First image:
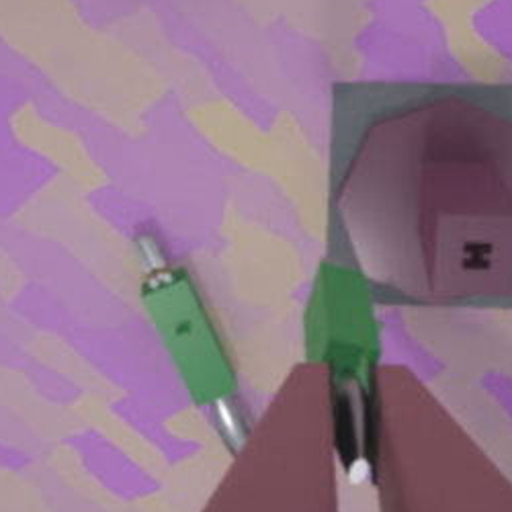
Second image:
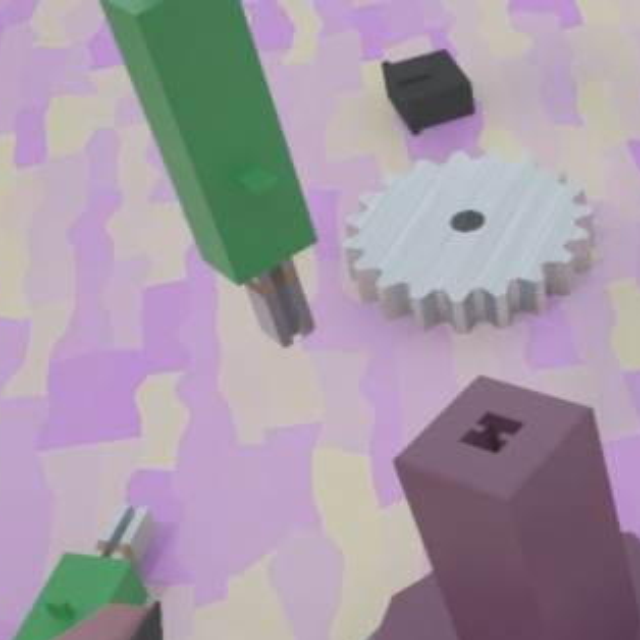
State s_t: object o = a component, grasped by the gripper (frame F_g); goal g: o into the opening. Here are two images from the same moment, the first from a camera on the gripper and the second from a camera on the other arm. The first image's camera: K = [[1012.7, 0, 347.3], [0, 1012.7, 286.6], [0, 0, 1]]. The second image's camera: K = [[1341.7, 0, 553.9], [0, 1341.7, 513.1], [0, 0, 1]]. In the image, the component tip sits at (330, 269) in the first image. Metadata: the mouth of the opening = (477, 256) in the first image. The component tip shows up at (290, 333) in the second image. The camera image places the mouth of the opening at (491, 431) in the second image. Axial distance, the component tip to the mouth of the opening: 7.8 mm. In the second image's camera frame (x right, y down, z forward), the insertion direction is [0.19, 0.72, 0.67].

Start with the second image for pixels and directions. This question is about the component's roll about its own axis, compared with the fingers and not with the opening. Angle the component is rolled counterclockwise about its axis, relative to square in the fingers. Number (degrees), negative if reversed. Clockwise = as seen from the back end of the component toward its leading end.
-14
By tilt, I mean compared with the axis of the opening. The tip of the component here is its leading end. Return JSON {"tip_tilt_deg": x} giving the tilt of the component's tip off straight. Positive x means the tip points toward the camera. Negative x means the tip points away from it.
{"tip_tilt_deg": -2}
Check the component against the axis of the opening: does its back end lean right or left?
Right
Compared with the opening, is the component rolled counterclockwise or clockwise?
Clockwise
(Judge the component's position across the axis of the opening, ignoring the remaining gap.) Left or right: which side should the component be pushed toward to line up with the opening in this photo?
right
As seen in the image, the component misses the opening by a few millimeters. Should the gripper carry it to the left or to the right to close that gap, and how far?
To the right, 20.2 mm
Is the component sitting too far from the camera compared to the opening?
Yes
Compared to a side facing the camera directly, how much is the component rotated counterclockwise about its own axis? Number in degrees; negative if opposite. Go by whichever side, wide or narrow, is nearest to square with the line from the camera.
21
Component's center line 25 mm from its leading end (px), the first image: (337, 318)
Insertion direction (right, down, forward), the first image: [-0.01, -0.38, 0.92]
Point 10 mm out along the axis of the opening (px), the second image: (473, 369)
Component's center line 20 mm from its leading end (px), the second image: (243, 205)
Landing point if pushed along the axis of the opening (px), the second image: (308, 379)
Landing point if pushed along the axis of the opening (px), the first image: (330, 255)
